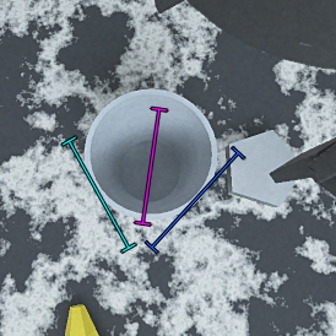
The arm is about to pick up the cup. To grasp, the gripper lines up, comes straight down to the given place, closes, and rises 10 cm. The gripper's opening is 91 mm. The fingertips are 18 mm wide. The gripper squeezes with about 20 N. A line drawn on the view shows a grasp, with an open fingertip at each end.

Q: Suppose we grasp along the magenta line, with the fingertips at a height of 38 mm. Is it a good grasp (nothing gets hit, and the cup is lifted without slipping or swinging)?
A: Yes.
